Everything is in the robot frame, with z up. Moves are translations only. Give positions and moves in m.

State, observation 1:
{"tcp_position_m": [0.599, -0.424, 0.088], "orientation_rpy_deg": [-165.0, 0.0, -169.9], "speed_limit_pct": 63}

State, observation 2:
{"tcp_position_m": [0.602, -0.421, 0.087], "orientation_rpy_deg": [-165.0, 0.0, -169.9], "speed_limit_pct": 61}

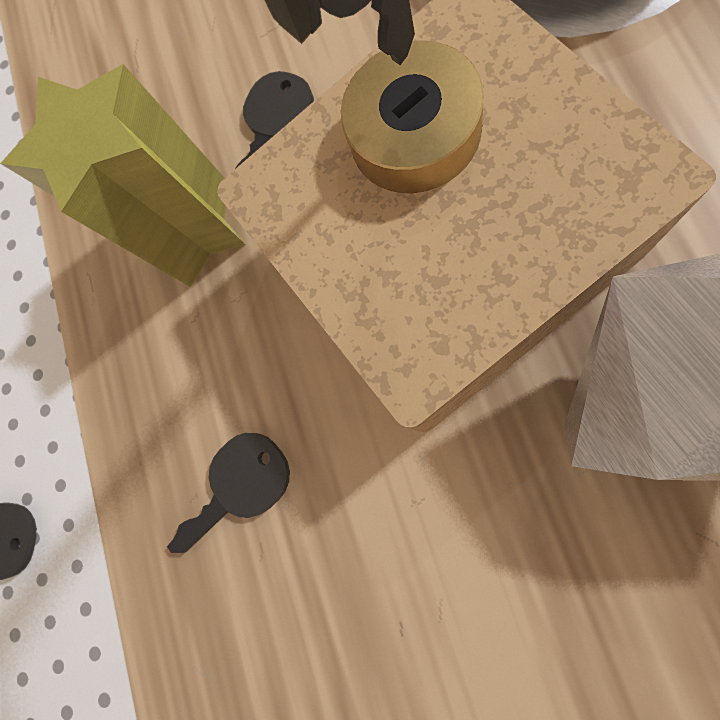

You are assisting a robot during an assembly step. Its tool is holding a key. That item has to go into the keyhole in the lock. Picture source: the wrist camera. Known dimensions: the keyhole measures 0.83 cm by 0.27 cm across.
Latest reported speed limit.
61%
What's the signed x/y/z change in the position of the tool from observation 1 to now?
[0.003, 0.003, -0.001]
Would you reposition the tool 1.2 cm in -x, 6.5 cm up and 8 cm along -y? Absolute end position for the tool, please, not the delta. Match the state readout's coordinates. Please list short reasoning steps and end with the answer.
Now at [0.602, -0.421, 0.087]
Move by [-0.012, -0.080, 0.065]
x: 0.602 - 0.012 = 0.590
y: -0.421 - 0.080 = -0.501
z: 0.087 + 0.065 = 0.152
Answer: [0.590, -0.501, 0.152]
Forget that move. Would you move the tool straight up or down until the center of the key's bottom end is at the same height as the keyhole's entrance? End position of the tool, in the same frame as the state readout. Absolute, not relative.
[0.602, -0.421, 0.075]
